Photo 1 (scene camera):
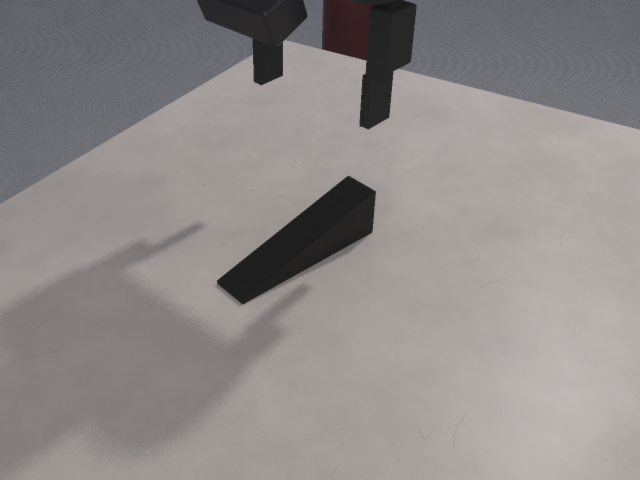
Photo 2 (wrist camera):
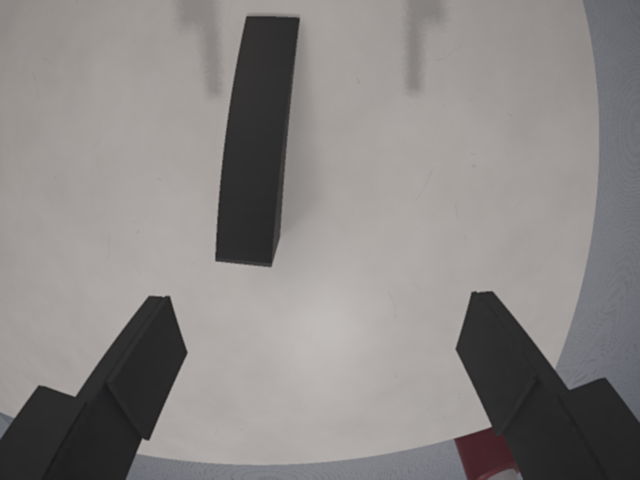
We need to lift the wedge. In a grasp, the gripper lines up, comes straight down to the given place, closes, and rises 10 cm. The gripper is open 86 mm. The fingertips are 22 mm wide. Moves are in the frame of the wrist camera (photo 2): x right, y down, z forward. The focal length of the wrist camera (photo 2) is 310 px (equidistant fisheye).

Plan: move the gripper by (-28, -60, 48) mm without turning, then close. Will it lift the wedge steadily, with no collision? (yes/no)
yes

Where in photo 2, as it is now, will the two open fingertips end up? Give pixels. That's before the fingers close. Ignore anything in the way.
(171, 168) and (354, 160)

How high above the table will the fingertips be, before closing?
22 mm

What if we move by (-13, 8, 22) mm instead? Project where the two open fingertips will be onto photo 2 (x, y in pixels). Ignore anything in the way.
(175, 328) and (403, 329)

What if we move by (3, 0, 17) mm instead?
(206, 314) and (449, 310)
